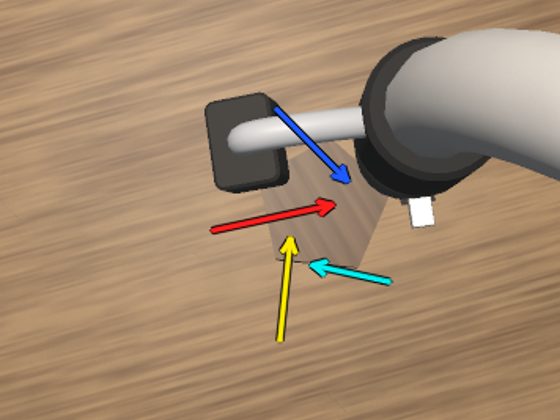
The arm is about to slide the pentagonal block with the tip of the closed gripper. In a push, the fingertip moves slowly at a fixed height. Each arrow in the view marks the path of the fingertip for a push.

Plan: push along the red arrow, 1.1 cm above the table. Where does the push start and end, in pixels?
From (213, 230) to (332, 205)

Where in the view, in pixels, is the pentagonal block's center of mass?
(322, 207)

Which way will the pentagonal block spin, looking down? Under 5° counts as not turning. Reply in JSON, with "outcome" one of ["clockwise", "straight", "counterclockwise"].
{"outcome": "straight"}
